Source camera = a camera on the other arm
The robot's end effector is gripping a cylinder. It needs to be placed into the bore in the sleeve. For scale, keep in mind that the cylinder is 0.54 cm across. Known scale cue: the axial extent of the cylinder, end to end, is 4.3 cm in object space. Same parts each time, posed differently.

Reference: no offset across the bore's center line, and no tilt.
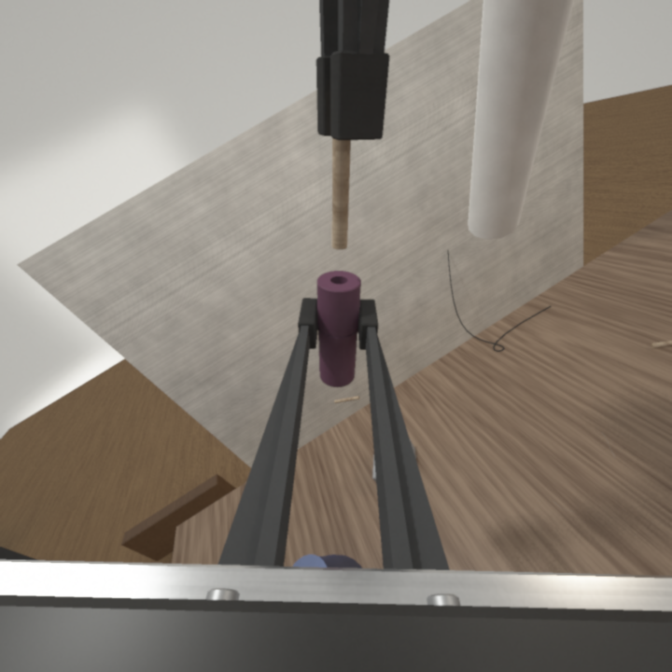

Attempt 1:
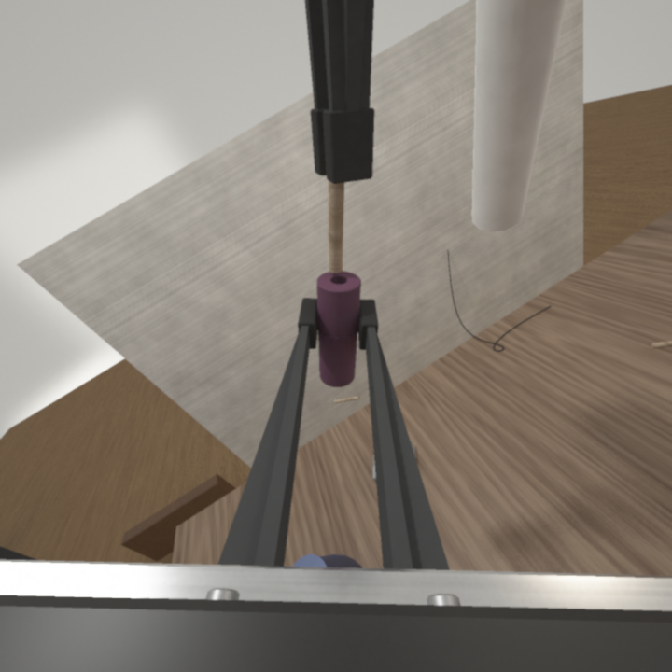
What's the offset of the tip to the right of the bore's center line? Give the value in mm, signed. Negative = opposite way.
-1.4

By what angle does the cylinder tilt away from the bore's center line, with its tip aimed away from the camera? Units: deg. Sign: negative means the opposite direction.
0

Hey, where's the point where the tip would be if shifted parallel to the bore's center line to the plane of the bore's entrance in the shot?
[335, 274]

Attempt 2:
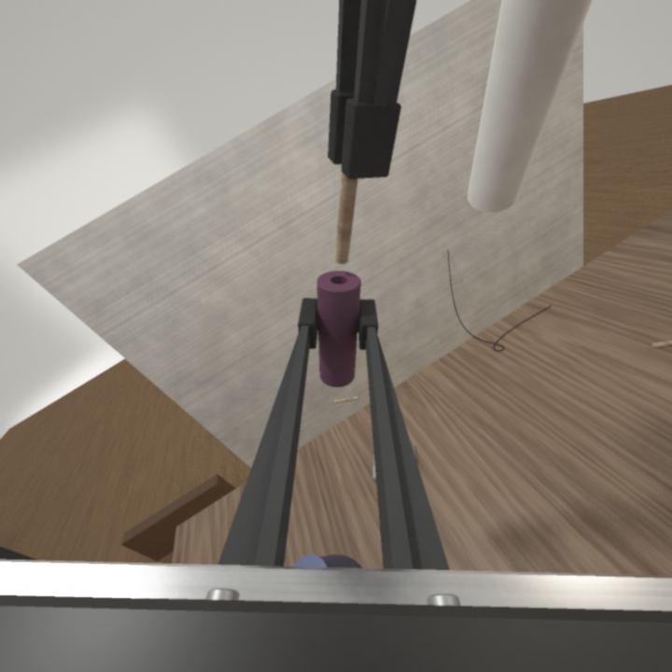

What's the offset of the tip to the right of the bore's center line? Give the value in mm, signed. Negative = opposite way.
0.7

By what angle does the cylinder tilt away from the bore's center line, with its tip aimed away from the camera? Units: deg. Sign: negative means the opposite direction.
9

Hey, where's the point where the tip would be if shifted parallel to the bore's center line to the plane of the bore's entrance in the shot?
[341, 273]

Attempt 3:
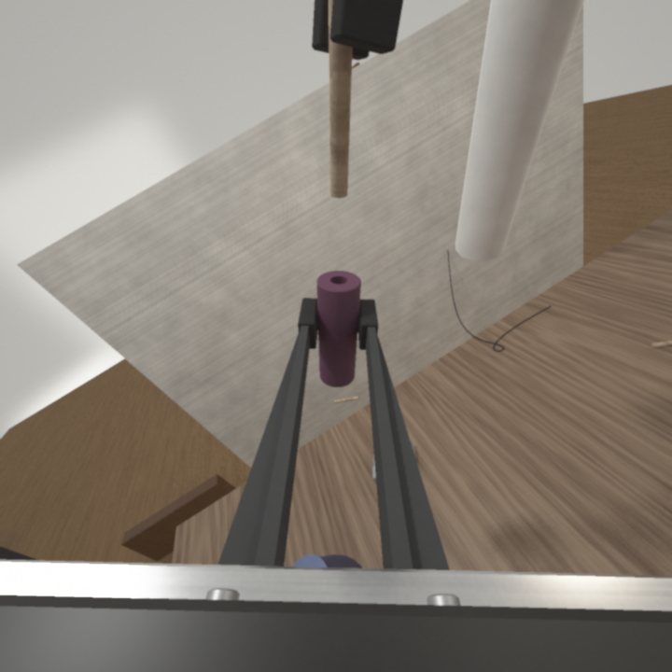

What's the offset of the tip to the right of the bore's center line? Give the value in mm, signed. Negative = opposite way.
-0.5

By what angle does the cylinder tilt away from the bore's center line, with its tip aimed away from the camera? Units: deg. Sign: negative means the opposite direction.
10

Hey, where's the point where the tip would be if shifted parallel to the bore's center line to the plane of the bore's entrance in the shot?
[337, 283]

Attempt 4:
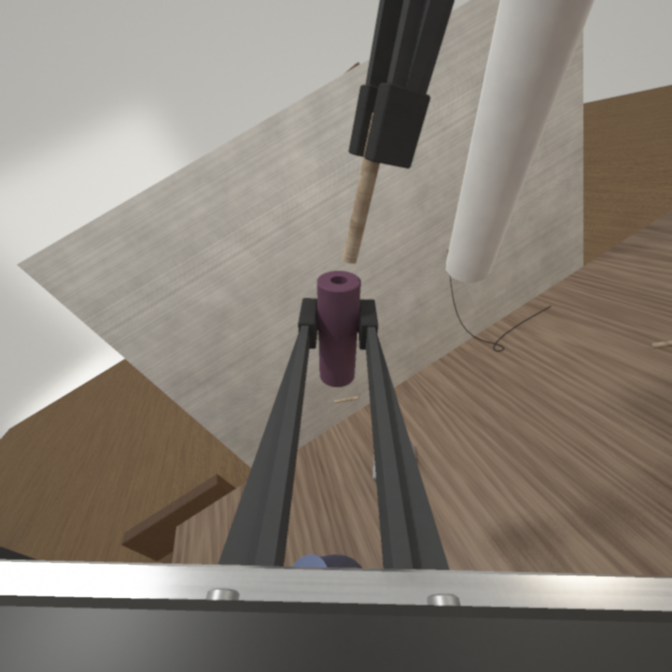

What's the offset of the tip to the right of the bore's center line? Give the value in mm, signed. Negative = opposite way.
3.6

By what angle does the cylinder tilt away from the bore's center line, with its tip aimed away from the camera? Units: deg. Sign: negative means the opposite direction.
-4

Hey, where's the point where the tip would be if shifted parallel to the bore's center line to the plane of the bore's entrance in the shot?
[348, 279]

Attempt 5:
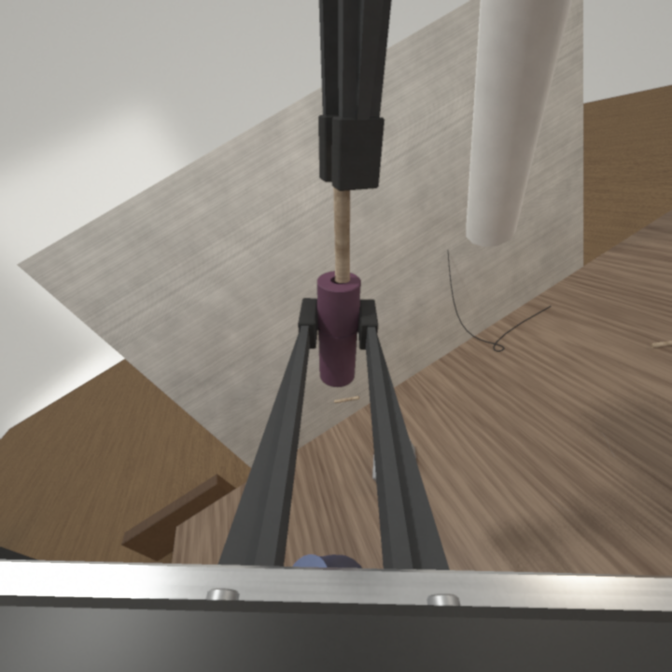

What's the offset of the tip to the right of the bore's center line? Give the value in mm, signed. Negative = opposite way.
1.4

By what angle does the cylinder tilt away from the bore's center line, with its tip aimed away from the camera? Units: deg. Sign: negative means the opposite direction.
-3

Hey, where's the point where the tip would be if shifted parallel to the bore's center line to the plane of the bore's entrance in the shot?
[342, 281]
